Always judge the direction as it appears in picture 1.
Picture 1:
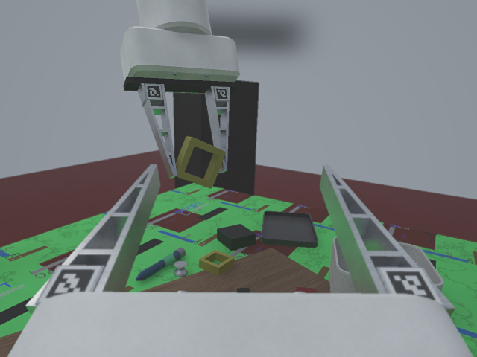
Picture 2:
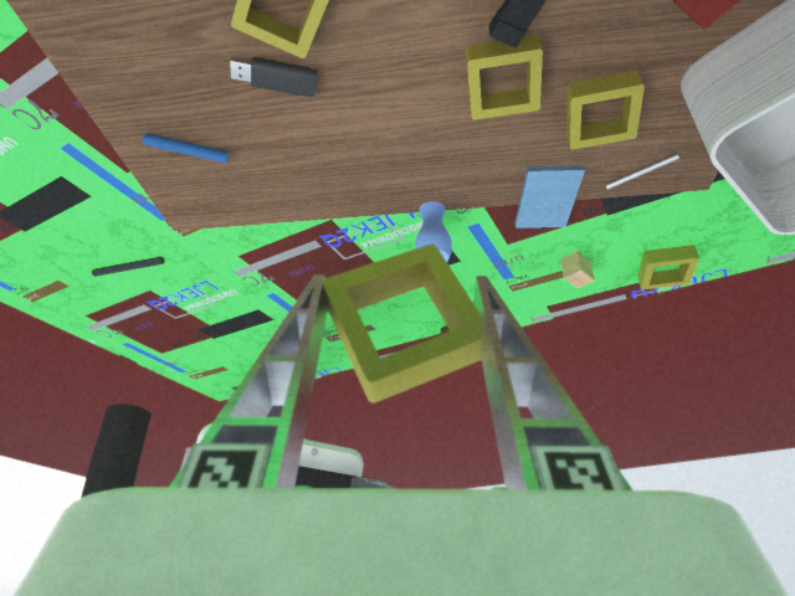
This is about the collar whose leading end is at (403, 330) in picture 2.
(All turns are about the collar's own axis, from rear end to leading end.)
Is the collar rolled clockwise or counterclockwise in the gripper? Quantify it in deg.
24° clockwise

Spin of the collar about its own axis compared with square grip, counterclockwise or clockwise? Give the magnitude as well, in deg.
24° clockwise
